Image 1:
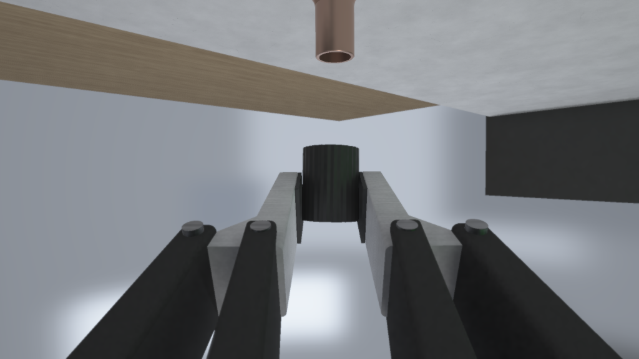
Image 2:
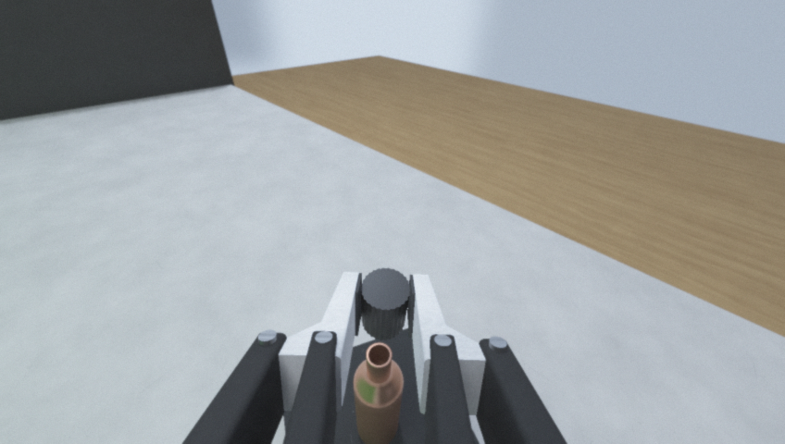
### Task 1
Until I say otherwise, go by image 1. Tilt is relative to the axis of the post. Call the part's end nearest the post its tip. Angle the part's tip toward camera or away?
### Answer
toward

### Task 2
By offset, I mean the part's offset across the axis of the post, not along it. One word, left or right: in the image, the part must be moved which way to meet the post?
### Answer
right
